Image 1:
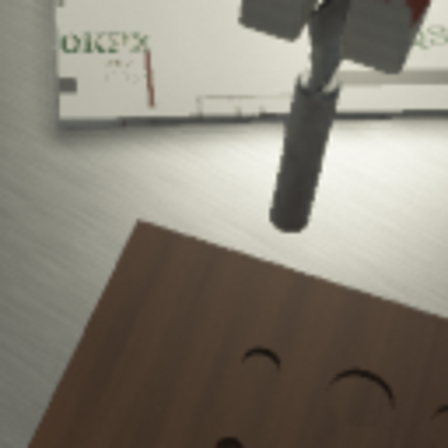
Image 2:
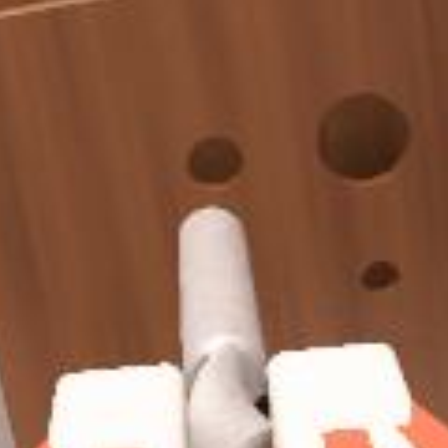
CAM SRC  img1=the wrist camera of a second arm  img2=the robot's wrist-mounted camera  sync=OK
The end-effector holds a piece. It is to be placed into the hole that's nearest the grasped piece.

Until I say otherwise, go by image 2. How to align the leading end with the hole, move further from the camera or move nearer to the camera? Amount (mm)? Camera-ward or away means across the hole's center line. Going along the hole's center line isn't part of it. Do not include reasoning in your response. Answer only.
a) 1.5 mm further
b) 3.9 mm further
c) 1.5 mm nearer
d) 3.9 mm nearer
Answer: b
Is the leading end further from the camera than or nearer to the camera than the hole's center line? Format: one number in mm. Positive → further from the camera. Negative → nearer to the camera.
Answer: -3.9
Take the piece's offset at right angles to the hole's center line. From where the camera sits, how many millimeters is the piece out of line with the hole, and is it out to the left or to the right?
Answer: 1.4 mm, to the left
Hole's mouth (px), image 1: (261, 364)
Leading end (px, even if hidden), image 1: (288, 220)
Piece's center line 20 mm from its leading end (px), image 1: (306, 137)
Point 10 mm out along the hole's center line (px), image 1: (267, 334)
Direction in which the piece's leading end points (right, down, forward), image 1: [-0.01, 0.59, 0.81]
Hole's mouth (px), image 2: (215, 163)
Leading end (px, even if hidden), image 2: (211, 237)
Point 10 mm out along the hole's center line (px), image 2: (218, 187)
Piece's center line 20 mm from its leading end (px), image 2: (219, 316)
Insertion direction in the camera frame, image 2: [0.04, -0.40, 0.92]
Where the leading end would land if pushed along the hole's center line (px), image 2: (200, 135)
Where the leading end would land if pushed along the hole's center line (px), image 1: (261, 345)
